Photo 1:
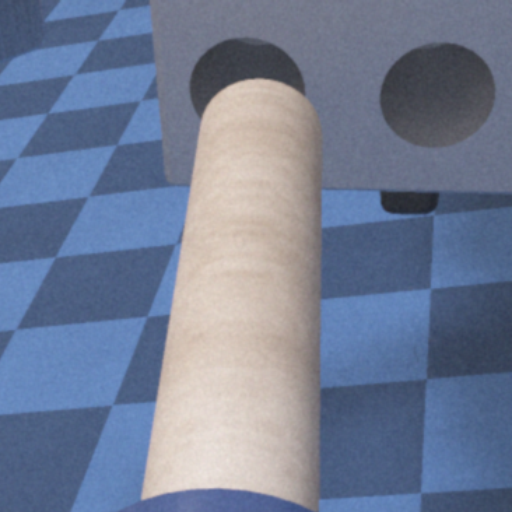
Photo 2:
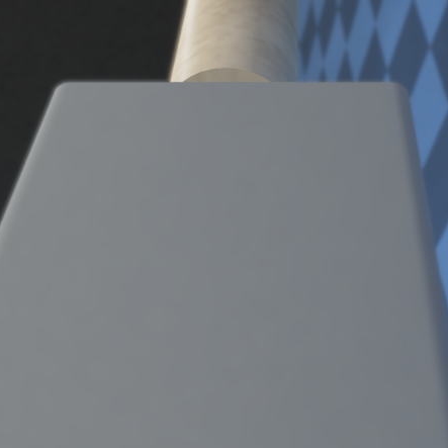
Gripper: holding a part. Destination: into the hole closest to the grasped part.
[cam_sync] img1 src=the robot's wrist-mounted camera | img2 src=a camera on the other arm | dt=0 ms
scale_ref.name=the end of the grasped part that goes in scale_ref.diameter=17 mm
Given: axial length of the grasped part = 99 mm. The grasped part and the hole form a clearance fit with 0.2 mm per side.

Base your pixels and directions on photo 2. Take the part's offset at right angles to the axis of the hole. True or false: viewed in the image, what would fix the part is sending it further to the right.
True
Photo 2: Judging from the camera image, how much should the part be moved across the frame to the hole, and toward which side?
2 mm toward the right
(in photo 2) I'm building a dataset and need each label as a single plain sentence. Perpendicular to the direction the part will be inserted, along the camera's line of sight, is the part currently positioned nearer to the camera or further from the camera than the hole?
It is positioned further from the camera.
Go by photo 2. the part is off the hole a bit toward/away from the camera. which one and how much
away, 3 mm
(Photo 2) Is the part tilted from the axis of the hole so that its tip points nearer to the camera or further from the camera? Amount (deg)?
0°
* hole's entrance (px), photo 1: (247, 92)
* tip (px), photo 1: (261, 135)
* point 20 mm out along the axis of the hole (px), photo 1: (240, 164)
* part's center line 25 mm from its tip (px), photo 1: (252, 241)
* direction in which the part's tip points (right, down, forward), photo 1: [0.00, -0.71, 0.71]
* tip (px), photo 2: (230, 128)
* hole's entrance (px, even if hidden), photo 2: (237, 187)
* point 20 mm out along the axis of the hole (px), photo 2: (246, 91)
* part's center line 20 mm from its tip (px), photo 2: (239, 50)
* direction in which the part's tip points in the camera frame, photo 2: [0.00, 0.72, -0.70]
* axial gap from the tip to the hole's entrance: 16 mm
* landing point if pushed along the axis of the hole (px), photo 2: (221, 207)
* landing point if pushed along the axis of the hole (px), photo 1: (265, 80)
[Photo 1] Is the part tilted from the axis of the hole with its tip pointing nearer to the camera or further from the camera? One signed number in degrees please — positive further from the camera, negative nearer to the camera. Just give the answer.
0
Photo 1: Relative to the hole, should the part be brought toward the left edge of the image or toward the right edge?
It should be brought toward the left edge.
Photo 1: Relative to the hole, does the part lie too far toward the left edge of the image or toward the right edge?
It lies too far toward the right edge.
